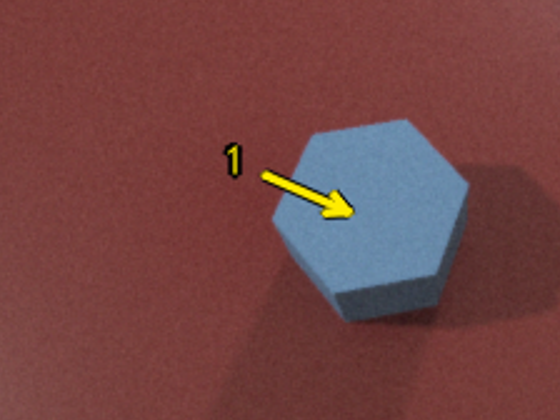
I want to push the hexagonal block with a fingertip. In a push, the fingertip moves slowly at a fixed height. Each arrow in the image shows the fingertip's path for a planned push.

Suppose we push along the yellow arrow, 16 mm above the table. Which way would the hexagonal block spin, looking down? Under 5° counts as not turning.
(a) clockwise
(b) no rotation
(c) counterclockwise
b
